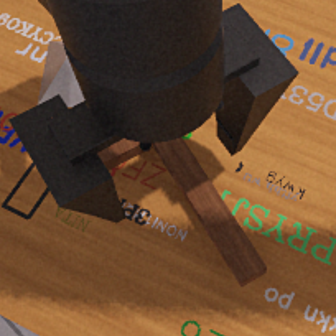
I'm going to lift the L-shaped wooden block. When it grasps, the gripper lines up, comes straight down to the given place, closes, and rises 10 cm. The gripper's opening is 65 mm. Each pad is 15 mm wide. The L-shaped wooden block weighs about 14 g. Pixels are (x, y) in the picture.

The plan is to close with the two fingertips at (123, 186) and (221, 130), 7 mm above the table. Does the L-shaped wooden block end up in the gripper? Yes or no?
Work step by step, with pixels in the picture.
Way in: clear.
The fingers overlap it by 4 mm from their tips.
Width at the pads: 15 mm
Once gripped, the pads press on it head-on.
Weight: about 14 g
Center of mass: (182, 182), 16 mm horizontally from the middle of where it's gripped
The pads can hold that.
Answer: Yes
